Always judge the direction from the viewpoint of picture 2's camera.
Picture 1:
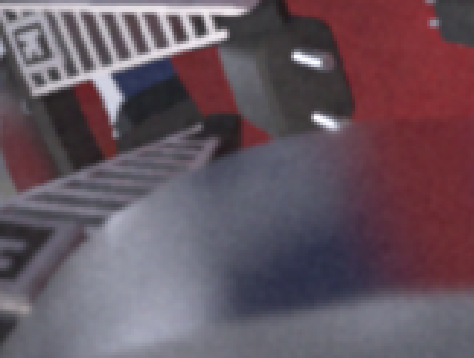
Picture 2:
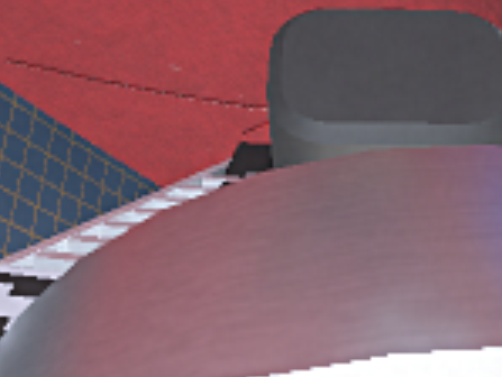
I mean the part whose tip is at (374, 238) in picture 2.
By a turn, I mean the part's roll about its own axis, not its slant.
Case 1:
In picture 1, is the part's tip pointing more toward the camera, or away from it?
toward
